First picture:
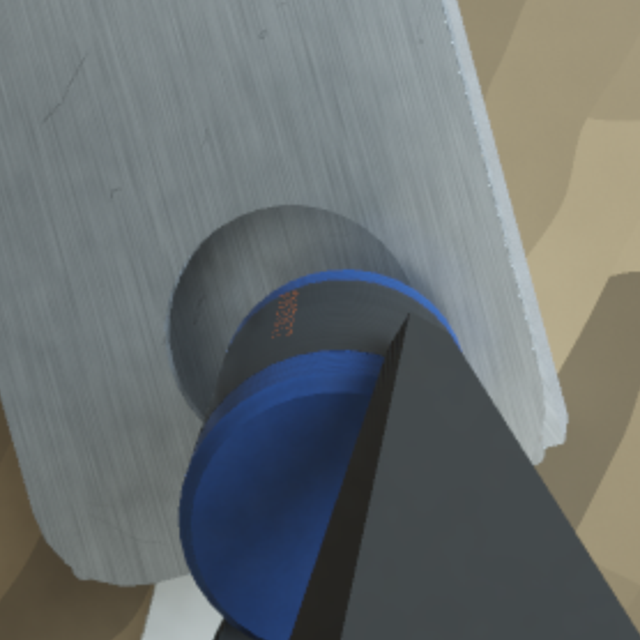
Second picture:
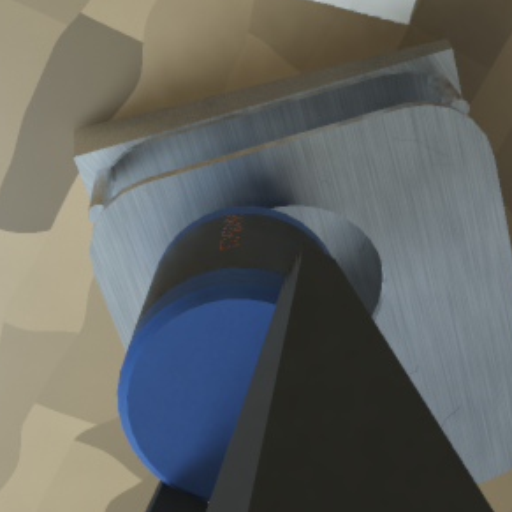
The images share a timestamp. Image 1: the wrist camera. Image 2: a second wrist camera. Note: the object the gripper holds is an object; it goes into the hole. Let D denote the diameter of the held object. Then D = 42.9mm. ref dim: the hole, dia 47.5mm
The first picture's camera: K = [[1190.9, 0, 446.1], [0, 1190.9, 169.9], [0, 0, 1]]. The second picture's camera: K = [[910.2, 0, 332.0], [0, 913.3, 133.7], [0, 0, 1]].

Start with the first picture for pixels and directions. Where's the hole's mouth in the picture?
(292, 333)

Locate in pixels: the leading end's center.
(345, 383)

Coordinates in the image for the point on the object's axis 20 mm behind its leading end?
(342, 431)

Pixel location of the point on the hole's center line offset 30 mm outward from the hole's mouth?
(261, 366)

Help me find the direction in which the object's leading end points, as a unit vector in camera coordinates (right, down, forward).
[-0.06, -0.21, 0.98]

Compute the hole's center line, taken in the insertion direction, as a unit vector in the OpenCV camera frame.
[0.03, -0.04, 1.00]

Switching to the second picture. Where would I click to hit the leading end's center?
(247, 293)

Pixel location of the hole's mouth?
(289, 292)

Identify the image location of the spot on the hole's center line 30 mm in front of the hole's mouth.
(305, 367)

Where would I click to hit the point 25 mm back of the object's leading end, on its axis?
(243, 340)

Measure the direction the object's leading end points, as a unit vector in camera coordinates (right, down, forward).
[-0.06, -0.21, 0.98]

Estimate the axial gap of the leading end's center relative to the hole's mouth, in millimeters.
10.0

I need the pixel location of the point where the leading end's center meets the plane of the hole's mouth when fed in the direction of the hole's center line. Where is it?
(244, 270)

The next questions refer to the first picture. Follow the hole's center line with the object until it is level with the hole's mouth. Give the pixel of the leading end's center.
(351, 371)

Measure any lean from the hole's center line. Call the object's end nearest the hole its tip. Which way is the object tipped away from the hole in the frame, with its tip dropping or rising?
rising

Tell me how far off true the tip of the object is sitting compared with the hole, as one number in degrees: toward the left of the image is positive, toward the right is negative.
5°

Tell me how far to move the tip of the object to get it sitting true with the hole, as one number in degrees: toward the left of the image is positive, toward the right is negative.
-5°

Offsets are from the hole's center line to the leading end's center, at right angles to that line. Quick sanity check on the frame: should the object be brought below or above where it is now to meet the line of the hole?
Above

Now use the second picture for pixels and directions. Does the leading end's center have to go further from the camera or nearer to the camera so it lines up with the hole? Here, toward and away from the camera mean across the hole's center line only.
further

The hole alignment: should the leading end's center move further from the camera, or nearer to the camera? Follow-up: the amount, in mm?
8.4 mm further
